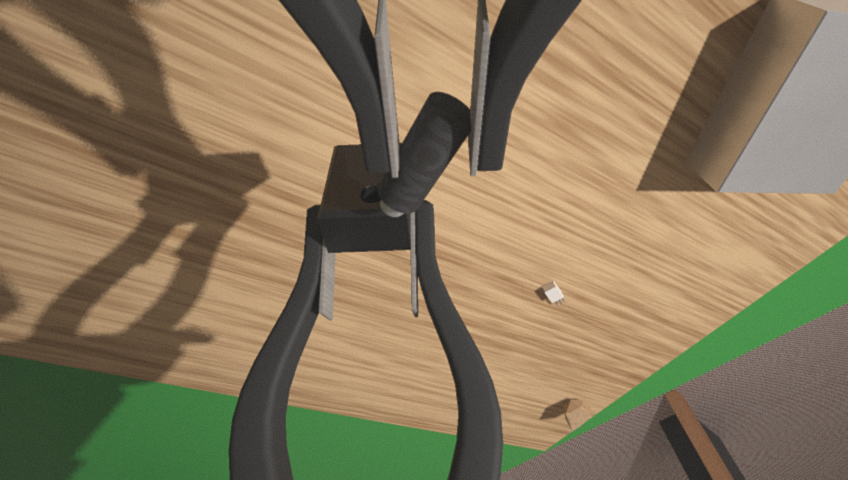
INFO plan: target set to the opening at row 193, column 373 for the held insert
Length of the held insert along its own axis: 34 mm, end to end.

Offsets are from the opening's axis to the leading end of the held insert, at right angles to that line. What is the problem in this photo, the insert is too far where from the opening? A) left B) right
B
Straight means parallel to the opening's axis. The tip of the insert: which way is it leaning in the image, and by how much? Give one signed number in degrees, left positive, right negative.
29°
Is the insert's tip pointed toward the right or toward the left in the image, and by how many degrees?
Toward the left, 29°
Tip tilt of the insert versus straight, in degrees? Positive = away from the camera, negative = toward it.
+8°
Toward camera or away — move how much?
12 mm away from the camera.
